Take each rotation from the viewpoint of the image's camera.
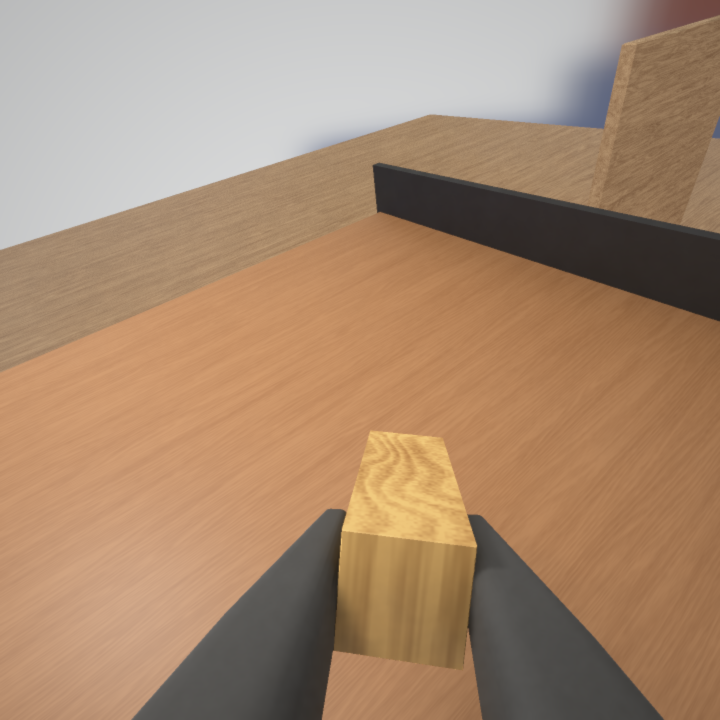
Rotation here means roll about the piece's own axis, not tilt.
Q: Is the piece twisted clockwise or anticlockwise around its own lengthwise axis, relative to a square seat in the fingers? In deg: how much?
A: clockwise, 5°
